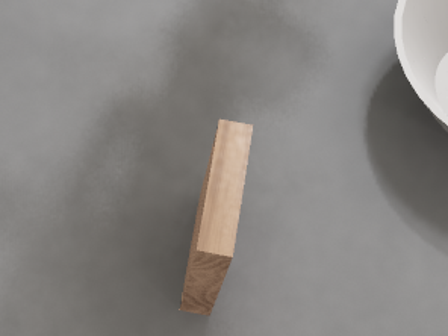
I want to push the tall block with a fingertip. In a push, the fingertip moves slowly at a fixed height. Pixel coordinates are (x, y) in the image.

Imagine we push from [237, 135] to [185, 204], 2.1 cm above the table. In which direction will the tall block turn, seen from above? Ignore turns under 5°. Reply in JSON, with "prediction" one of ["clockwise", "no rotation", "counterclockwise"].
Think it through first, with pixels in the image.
In the image, it goes mostly down.
The center of mass is at [214, 222]. Projected to the push's height, it's at [210, 235].
The push's line passes left of the center of mass.
Pushing down, left of the center of mass, turns it counterclockwise.
Answer: {"prediction": "counterclockwise"}
